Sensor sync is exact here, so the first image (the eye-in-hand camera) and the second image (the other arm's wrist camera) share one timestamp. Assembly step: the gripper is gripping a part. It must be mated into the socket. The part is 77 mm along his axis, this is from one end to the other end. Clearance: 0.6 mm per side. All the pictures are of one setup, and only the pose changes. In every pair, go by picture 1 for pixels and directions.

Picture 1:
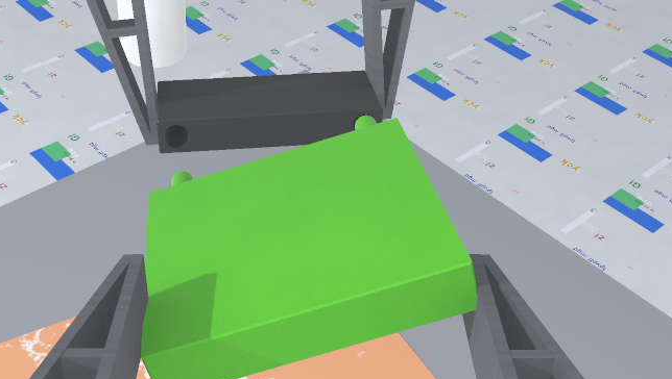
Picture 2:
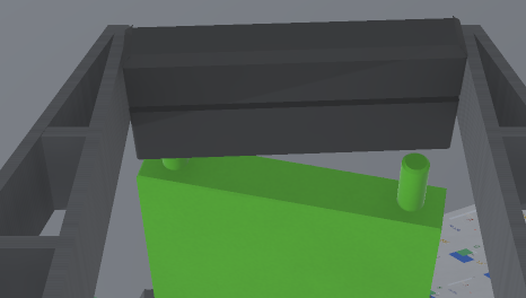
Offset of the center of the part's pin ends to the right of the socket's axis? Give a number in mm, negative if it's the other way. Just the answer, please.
-0.6

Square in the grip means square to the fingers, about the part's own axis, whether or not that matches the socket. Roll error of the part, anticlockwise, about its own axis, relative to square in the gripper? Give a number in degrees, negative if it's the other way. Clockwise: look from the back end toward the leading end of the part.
+15.2

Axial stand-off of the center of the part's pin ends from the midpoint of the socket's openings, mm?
5.5 mm

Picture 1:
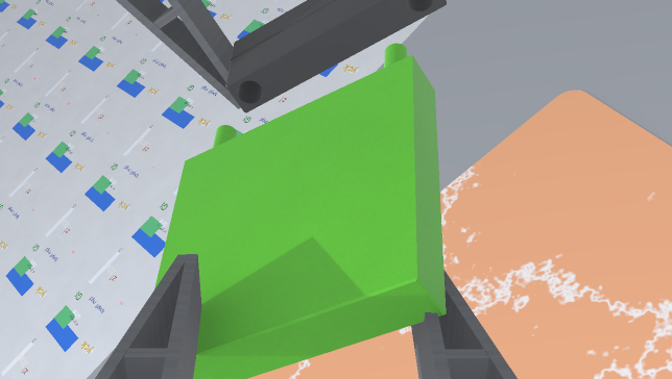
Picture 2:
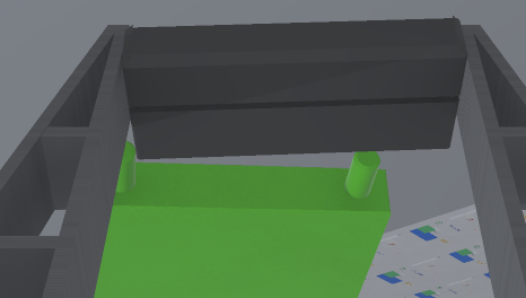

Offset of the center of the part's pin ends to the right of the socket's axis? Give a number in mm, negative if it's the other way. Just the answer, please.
-5.6

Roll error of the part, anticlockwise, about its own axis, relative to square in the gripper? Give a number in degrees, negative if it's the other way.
+32.0

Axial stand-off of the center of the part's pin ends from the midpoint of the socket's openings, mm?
9.4 mm

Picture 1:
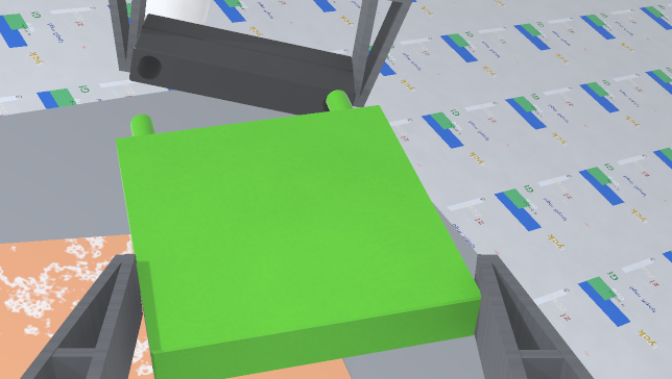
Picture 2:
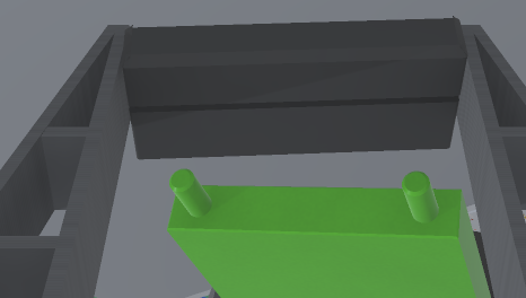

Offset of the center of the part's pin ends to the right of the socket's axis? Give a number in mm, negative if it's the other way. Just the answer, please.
+0.2

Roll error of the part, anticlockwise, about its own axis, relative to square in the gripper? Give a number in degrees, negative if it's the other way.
-1.2

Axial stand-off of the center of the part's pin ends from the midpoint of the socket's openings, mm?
13.7 mm
